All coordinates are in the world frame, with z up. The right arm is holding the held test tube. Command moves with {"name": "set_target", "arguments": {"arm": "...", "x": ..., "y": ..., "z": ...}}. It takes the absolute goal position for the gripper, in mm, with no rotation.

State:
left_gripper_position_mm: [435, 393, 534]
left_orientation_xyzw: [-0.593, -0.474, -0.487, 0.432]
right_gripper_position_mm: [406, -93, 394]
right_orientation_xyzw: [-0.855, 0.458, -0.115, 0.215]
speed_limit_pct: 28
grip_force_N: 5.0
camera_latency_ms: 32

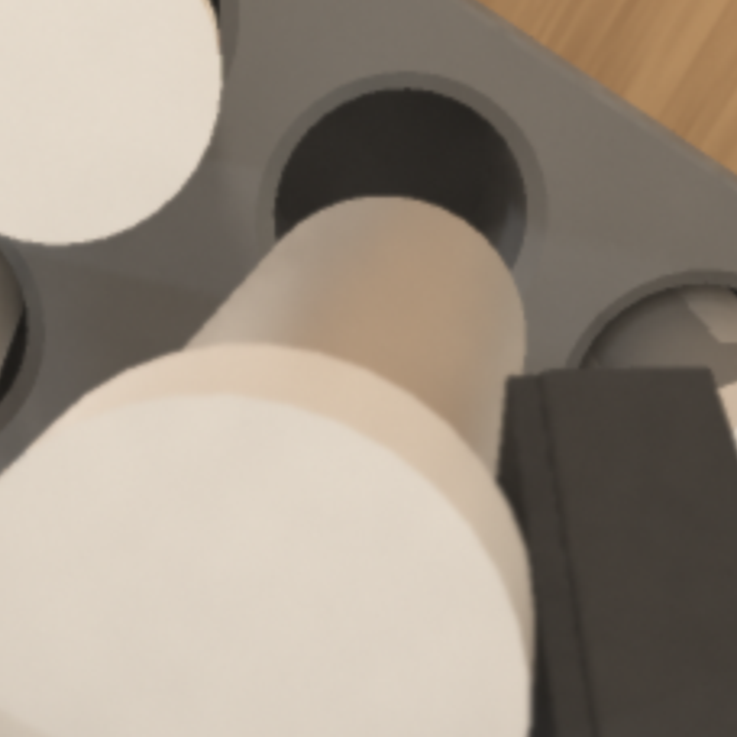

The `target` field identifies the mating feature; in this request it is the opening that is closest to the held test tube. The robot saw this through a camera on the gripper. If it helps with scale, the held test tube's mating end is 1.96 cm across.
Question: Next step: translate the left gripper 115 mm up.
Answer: {"name": "set_target", "arguments": {"arm": "left", "x": 435, "y": 393, "z": 649}}
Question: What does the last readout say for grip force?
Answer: 5.0 N
